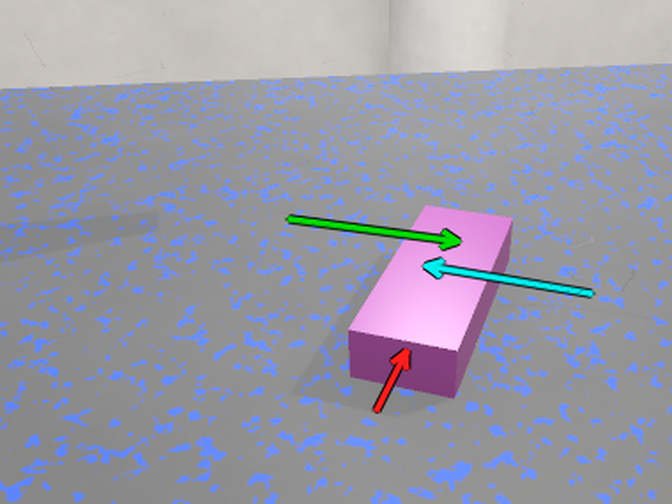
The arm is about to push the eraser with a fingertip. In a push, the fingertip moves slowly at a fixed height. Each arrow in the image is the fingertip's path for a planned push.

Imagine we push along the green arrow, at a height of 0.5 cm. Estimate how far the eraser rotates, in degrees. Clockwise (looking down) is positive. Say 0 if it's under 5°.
23
